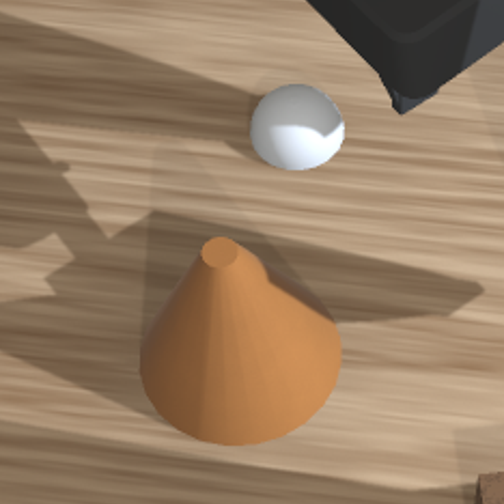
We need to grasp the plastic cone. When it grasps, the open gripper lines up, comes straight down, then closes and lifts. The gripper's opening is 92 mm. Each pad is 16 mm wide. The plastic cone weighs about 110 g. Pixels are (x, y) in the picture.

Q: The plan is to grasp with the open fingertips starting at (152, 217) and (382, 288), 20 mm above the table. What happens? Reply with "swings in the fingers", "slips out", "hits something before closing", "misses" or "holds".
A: slips out
